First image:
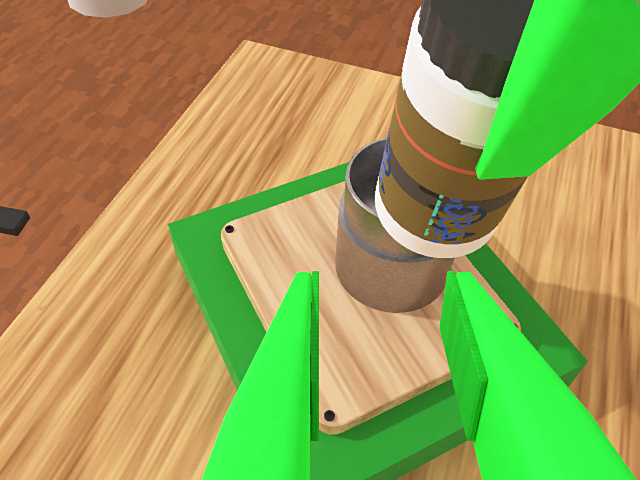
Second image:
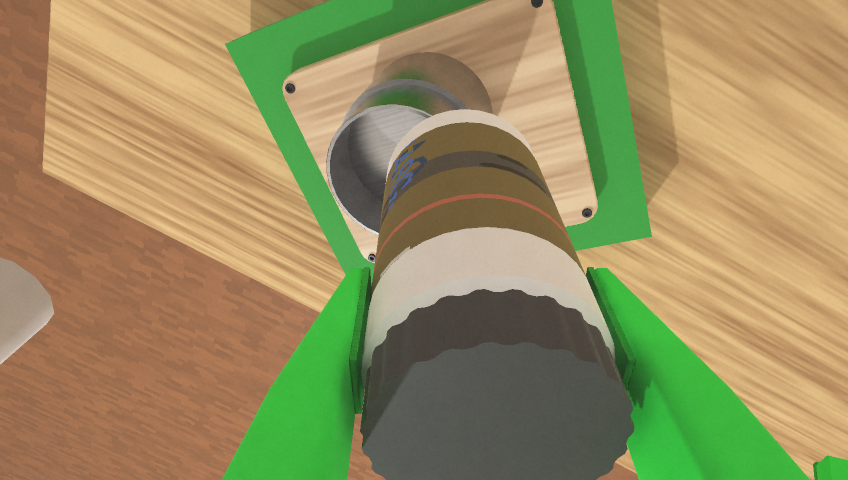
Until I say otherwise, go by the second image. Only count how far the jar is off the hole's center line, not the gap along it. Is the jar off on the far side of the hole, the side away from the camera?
No
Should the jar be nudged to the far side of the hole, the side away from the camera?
Yes
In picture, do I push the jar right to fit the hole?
No
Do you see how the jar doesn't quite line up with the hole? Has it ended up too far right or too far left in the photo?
It's ended up too far right.
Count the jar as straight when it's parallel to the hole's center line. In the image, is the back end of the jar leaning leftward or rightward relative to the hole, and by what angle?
Rightward, 10°
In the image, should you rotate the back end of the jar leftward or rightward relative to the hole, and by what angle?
Leftward, 10°
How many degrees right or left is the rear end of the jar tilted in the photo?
10° right.
